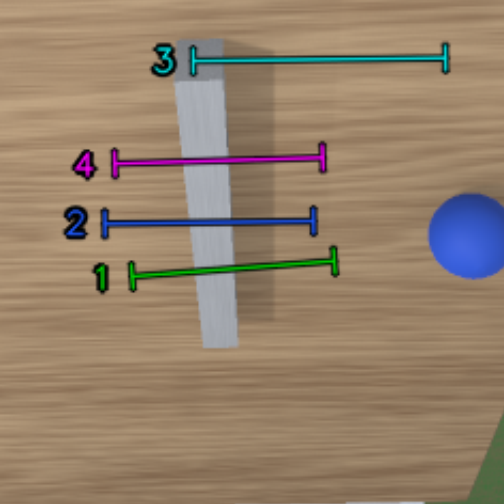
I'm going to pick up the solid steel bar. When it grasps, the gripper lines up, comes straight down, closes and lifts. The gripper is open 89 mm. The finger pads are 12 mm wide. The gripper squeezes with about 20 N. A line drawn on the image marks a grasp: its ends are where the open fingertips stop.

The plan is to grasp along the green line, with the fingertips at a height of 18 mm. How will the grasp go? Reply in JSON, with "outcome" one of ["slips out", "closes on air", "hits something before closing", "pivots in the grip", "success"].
{"outcome": "success"}
